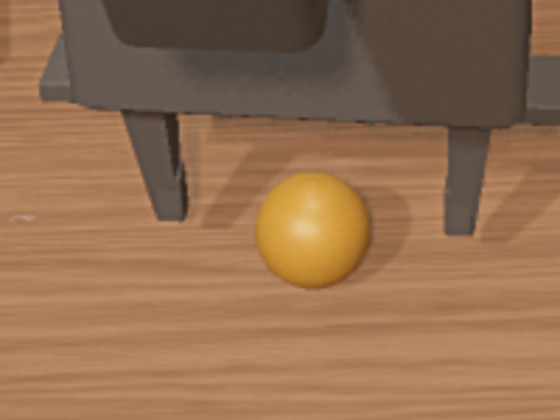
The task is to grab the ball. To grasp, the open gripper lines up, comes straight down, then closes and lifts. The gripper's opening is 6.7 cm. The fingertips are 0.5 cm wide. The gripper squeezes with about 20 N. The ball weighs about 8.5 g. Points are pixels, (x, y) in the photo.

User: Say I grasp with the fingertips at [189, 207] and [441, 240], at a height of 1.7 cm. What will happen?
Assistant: It's held firmly, and lifts cleanly.
